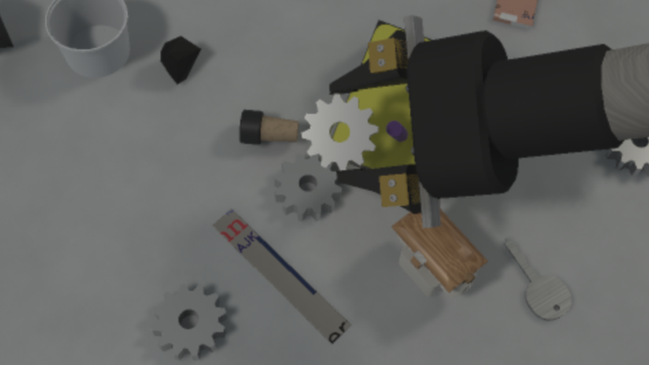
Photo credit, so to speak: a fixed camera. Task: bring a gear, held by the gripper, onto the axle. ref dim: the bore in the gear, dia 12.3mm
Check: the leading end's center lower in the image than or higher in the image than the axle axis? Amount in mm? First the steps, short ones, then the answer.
Leading end at (341, 132), axle at (394, 128)
Gap along the axis ≈ 4.7 mm
Pushed straight on, it lands at (342, 133)
Its miss has a component of 4.2 px toward the bottom of the picture
Scale that way ≈ 1.66 px/mm
Offset = 4.2 / 1.66 = 2.5 mm
Answer: 2.5 mm lower
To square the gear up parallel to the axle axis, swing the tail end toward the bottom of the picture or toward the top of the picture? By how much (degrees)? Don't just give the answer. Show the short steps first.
Leading end at (341, 132)
10 mm back along its center line: (340, 132)
If it were straight, that would be at (338, 131)
The difference has a component of 0.5 px toward the bottom of the picture
At about 1.7 px/mm, that's 0.5 / 1.7 = 0.3 mm
Its tail end leans asin(0.3 / 10) = 2° that way, so its leading end points toward the top of the picture
Answer: 2 deg up
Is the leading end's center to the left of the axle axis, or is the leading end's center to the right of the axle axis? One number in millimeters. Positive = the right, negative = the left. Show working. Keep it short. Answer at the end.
Leading end at (341, 132), axle at (394, 128)
Gap along the axis ≈ 4.7 mm
Pushed straight on, it lands at (342, 133)
Its miss has a component of 52.0 px to the left
Scale that way ≈ 1.65 px/mm
Offset = 52.0 / 1.65 = 31.5 mm
Answer: -31.5
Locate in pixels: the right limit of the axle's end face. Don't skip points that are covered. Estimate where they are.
(402, 128)
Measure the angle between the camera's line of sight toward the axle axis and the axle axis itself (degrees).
6
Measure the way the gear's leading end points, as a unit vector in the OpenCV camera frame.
[0.05, 0.04, 1.00]
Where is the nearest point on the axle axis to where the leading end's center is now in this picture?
(393, 128)
